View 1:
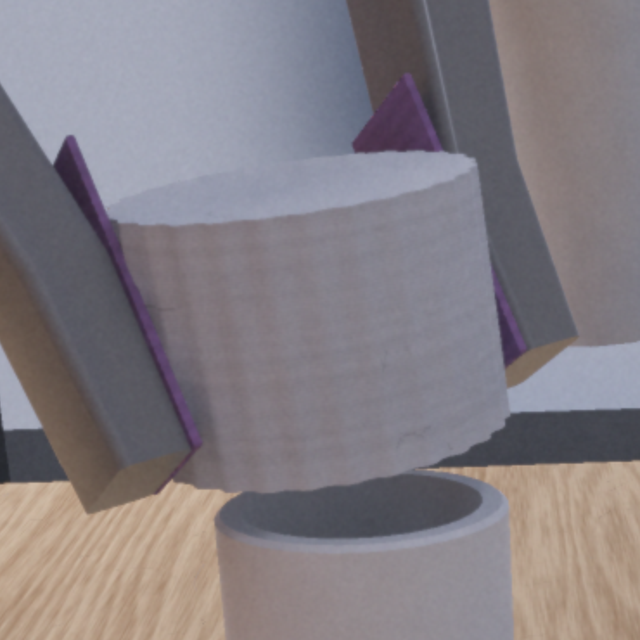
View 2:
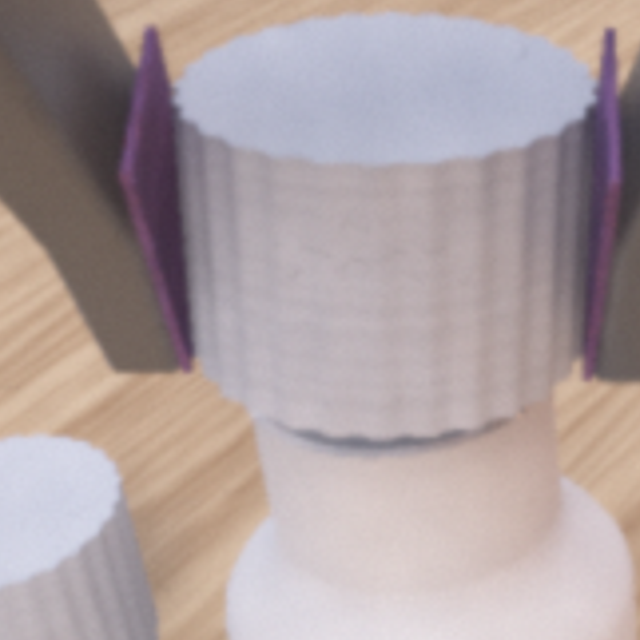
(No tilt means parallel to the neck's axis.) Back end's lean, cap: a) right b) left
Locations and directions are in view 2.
a
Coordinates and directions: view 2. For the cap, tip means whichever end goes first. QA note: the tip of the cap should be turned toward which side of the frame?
Right
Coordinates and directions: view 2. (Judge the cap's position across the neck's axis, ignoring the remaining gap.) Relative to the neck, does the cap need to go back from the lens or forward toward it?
Back from the lens, 5.4 mm.
